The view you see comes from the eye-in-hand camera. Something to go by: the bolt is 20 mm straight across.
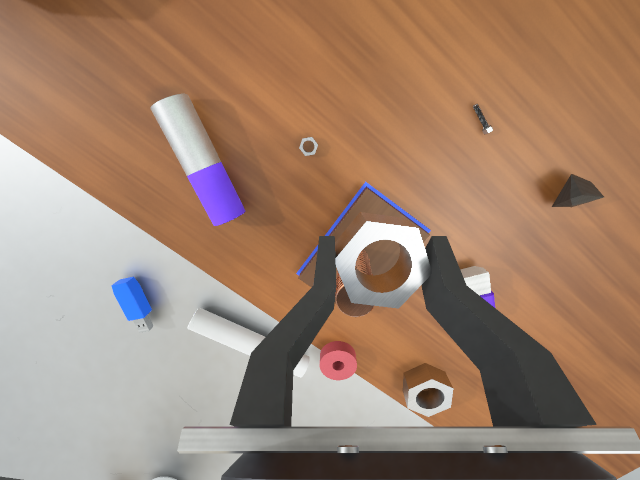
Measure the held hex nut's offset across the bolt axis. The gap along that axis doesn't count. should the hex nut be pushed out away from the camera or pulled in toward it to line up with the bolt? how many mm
pushed out away from the camera, 25.5 mm
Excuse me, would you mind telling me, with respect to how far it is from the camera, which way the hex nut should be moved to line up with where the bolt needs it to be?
Farther from the camera
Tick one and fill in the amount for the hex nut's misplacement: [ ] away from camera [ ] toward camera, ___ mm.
Toward camera, 25.5 mm
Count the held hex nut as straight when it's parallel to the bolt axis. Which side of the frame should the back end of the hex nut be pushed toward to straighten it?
Left
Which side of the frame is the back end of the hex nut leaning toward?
Right
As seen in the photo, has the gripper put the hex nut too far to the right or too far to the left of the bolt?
It has put it too far to the right.
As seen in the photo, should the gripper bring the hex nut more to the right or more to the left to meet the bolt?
It should bring it more to the left.
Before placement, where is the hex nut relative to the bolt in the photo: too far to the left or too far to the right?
It's too far to the right.
